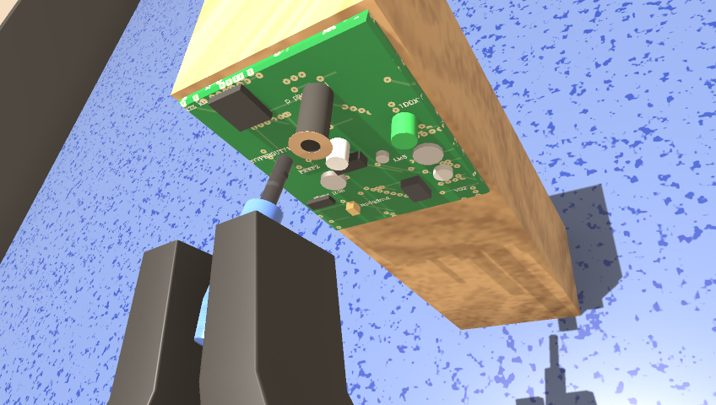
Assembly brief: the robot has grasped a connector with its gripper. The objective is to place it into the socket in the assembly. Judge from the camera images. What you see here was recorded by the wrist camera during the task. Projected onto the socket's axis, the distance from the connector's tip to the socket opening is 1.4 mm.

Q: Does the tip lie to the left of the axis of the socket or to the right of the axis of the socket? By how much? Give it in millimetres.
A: Left, 5 mm
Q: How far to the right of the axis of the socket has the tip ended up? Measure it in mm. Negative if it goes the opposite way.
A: -5
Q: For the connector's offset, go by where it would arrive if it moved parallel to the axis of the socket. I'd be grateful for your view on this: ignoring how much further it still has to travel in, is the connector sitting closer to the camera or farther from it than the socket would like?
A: farther
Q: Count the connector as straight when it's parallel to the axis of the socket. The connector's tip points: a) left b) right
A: b
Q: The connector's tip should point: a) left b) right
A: a
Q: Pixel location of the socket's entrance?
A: (310, 146)
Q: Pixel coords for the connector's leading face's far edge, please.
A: (285, 162)
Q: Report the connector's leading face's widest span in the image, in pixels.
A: 11 px
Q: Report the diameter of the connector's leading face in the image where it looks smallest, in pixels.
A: 7 px
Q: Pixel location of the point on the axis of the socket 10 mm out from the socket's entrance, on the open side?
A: (304, 185)
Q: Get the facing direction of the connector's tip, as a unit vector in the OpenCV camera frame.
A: [0.23, -0.79, 0.57]
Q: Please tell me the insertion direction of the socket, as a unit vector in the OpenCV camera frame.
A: [0.07, -0.84, 0.53]
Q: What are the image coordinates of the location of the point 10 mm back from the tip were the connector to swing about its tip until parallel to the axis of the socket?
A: (279, 197)
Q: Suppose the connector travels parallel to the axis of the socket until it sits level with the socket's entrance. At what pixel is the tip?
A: (287, 153)
